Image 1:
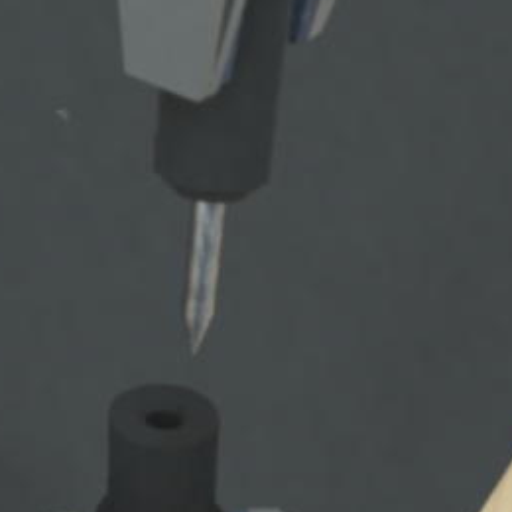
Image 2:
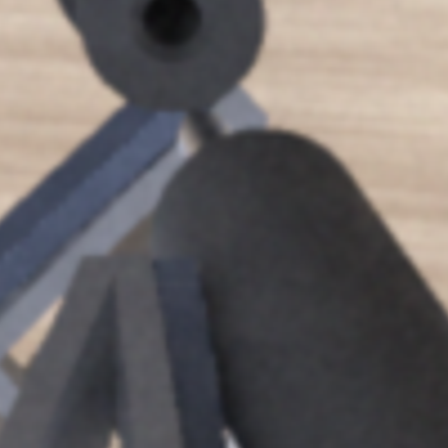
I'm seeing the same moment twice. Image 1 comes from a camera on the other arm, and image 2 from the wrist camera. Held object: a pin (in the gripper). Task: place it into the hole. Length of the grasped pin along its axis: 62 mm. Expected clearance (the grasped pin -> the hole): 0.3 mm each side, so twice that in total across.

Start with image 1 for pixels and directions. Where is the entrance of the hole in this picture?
[163, 414]

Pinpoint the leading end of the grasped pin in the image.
[192, 353]

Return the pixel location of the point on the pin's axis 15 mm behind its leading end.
[206, 220]

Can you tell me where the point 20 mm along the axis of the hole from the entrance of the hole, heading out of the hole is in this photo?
[168, 251]

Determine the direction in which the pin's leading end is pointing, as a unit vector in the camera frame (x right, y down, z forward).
[-0.04, 0.95, 0.32]

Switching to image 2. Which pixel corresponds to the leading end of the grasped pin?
[190, 112]

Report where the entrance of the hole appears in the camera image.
[172, 21]

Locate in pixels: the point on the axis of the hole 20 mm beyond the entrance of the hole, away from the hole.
[199, 124]

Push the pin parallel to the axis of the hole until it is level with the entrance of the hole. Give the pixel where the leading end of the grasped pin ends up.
[179, 68]

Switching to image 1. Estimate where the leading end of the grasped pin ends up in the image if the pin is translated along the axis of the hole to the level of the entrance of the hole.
[189, 423]

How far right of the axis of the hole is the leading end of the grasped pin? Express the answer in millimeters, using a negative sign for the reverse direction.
3

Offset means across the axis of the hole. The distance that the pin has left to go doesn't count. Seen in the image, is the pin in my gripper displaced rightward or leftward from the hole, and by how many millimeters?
Rightward, 3 mm

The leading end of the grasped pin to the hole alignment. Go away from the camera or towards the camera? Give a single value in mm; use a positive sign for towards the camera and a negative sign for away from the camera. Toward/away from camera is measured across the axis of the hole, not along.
-1

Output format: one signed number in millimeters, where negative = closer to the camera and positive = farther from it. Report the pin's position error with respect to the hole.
-1

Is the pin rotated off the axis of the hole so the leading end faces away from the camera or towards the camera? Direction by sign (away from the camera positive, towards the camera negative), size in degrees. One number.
-5.0

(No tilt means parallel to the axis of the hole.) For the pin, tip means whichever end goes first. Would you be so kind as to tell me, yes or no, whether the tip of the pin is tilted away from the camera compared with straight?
No

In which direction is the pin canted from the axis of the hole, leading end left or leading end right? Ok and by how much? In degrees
3.1 degrees left

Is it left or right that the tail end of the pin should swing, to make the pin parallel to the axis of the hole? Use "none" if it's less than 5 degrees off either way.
none

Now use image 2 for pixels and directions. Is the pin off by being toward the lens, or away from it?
Away from the lens, 3 mm.

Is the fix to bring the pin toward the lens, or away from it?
Toward the lens, 3 mm.
